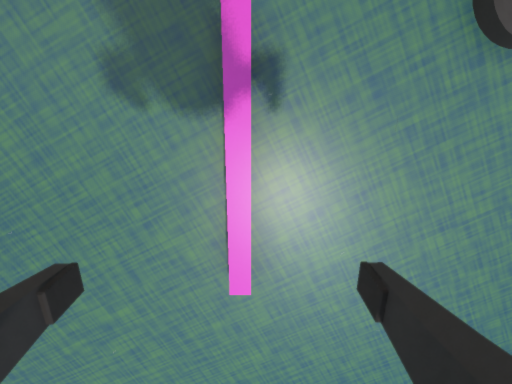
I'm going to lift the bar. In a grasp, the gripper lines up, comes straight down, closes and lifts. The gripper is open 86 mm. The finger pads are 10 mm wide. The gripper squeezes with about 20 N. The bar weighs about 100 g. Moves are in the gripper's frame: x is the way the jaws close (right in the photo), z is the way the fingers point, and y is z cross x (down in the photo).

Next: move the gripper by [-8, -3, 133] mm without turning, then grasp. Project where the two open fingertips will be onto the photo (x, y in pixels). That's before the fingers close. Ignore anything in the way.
[175, 170] and [284, 170]

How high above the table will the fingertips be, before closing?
18 mm

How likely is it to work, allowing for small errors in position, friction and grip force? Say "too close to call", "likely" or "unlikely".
likely
